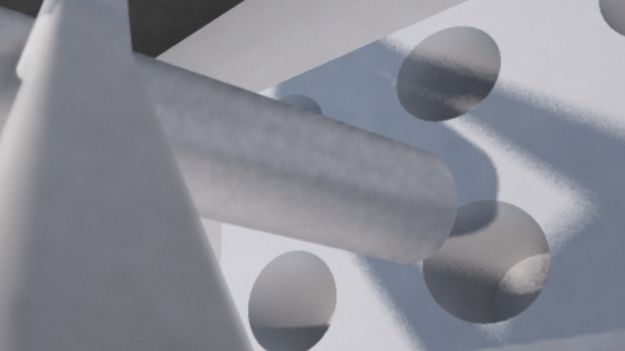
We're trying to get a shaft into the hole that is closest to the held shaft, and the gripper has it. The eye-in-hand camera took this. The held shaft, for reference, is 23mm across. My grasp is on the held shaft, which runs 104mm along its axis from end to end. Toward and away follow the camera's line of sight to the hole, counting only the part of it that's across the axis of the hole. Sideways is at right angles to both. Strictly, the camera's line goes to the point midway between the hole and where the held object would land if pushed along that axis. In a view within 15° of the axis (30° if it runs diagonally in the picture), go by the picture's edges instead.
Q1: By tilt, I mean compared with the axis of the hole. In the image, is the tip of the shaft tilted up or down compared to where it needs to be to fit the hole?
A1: up
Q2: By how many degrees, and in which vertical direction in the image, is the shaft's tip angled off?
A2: 13° up
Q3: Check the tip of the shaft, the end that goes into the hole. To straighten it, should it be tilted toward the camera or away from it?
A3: Away from it
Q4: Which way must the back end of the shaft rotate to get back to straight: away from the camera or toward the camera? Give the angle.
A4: Toward the camera, 2°
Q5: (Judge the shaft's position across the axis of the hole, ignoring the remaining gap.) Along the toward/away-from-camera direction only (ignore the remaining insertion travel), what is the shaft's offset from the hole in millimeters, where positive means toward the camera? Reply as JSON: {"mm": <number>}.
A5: {"mm": -0.9}
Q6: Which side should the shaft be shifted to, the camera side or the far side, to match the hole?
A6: The camera side, 0.9 mm.
